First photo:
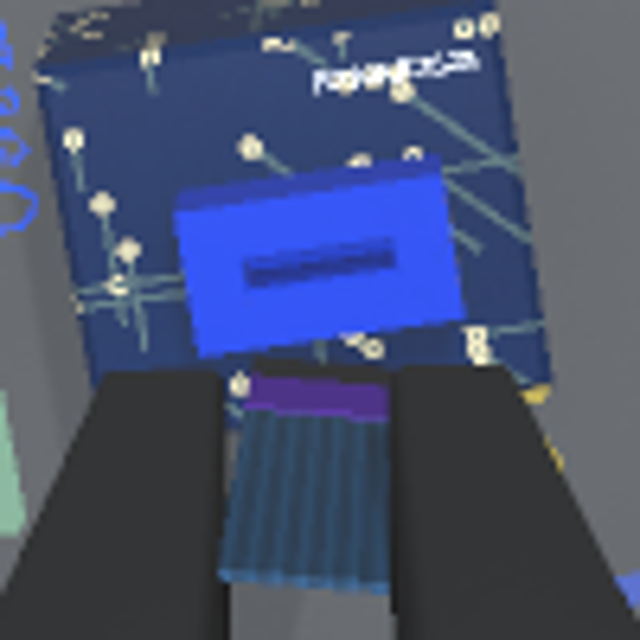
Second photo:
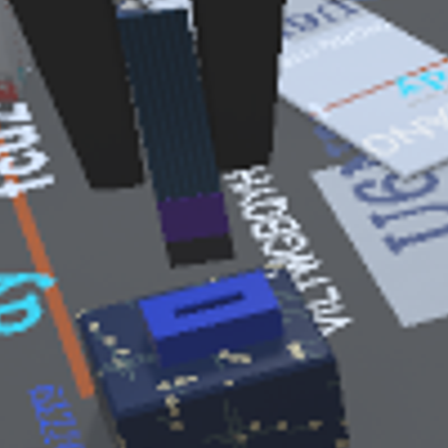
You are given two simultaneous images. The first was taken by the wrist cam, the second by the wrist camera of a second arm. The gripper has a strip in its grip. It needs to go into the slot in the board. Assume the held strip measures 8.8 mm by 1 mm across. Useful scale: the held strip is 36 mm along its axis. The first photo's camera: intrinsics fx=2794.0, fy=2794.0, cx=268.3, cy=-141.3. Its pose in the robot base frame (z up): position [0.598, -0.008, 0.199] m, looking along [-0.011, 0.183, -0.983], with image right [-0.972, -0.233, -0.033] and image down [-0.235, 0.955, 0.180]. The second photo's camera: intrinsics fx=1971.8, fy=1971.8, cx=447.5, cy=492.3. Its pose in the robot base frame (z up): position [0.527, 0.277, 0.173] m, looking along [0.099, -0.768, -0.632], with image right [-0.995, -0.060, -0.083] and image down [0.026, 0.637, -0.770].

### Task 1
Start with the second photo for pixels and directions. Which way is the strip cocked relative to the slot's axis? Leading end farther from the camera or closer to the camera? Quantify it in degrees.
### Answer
4 deg closer
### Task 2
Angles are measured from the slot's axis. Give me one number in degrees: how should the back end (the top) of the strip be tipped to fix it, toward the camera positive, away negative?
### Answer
+4°
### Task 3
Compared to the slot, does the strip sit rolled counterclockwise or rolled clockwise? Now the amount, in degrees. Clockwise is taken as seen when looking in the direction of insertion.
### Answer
13 deg clockwise
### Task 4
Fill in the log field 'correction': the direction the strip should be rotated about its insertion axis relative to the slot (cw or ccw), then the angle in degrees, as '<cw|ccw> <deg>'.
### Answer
ccw 13
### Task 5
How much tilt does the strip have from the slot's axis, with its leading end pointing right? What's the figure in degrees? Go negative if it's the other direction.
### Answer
1
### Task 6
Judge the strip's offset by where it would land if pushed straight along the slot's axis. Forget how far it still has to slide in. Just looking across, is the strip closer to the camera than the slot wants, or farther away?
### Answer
closer
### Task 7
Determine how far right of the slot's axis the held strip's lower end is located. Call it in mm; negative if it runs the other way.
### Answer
0.2
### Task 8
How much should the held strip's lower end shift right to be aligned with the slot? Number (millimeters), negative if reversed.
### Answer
-0.2
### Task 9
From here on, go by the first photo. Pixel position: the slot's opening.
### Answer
[319, 266]
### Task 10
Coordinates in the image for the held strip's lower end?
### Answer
[322, 369]
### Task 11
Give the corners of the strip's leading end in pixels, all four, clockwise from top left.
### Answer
[253, 355], [392, 367], [391, 383], [251, 371]
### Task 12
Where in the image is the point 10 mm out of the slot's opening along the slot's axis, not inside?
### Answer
[316, 317]
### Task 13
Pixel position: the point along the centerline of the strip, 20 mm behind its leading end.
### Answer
[312, 476]
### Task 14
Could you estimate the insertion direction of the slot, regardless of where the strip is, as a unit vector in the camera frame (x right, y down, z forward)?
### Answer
[0.03, -0.18, 0.98]
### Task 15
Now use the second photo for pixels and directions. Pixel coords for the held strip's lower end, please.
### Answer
[202, 261]
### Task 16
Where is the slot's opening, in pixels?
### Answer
[209, 304]
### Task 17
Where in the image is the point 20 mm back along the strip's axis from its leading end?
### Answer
[175, 126]
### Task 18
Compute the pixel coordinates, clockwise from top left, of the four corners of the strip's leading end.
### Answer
[170, 264], [235, 255], [235, 259], [170, 268]
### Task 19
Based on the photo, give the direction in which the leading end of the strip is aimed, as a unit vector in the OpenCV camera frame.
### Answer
[0.11, 0.80, 0.59]
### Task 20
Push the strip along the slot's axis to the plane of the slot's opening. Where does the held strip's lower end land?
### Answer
[213, 318]
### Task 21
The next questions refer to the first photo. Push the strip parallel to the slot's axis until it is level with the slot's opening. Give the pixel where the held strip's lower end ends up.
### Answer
[324, 319]
